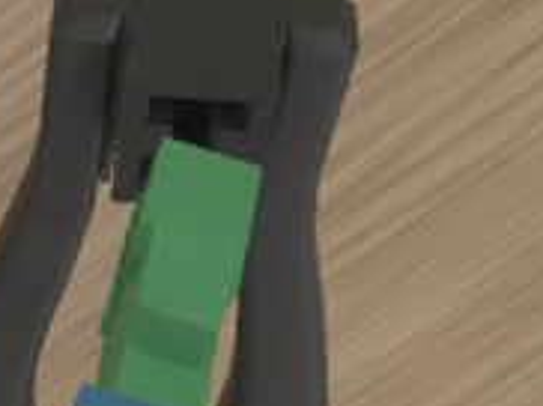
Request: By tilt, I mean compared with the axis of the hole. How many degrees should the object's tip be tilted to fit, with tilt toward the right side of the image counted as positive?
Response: -7°
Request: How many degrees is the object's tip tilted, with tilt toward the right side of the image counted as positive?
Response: 7°
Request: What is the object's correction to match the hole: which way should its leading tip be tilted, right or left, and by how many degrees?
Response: Left, 7 degrees
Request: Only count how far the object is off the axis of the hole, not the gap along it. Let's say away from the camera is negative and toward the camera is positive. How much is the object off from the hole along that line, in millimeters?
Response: +2.5 mm
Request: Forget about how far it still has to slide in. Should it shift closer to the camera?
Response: No
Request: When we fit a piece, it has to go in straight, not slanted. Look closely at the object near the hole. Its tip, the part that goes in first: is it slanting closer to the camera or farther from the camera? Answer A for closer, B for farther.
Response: A
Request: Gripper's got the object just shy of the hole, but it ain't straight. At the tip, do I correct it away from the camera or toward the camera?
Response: Away
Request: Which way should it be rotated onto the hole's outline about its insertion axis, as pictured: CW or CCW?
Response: CCW
